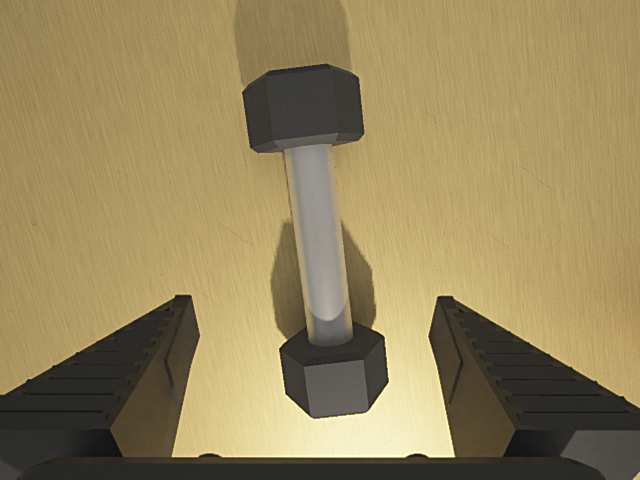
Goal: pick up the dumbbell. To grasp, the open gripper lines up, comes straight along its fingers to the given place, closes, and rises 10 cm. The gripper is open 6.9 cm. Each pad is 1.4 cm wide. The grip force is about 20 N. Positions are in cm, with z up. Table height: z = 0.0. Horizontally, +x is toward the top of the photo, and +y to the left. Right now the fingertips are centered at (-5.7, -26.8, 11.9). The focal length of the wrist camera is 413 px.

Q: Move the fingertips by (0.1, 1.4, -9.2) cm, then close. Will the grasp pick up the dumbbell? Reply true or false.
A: true
